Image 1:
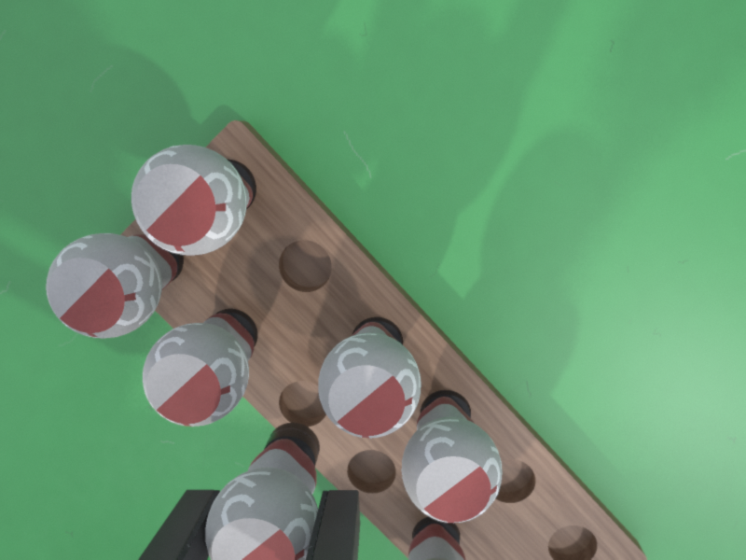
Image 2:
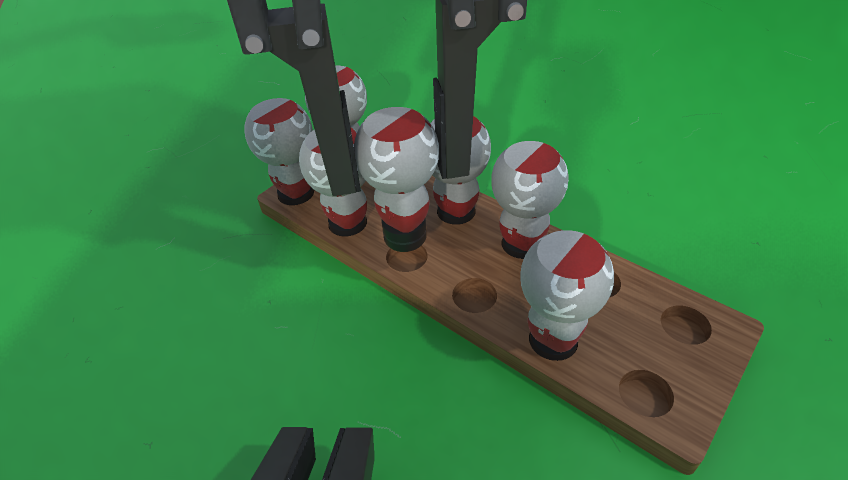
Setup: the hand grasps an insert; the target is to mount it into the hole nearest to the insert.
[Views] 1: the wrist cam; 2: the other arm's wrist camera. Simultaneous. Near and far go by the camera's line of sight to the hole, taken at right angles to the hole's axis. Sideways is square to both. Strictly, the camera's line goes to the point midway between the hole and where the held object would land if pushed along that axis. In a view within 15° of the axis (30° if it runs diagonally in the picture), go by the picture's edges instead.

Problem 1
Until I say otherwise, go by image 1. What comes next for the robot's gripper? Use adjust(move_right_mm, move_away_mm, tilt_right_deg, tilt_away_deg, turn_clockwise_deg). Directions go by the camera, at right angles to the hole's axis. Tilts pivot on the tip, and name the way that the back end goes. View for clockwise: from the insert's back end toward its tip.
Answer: adjust(-2.1, -5.7, 0, 0, 0)
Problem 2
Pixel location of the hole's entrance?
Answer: (303, 404)
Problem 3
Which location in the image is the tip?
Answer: (294, 444)
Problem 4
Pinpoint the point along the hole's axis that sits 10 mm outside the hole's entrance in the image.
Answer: (298, 417)
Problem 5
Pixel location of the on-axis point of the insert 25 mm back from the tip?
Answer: (278, 488)
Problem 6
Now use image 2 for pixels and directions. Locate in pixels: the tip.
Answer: (405, 237)
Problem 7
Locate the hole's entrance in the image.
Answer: (406, 256)
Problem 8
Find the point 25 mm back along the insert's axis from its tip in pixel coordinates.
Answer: (400, 189)
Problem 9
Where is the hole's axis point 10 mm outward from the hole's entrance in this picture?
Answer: (405, 239)
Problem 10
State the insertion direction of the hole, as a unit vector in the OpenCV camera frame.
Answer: [0.05, 0.71, 0.71]
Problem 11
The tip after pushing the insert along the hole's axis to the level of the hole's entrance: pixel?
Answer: (408, 266)
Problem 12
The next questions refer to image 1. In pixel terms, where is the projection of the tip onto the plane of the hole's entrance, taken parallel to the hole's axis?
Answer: (303, 419)
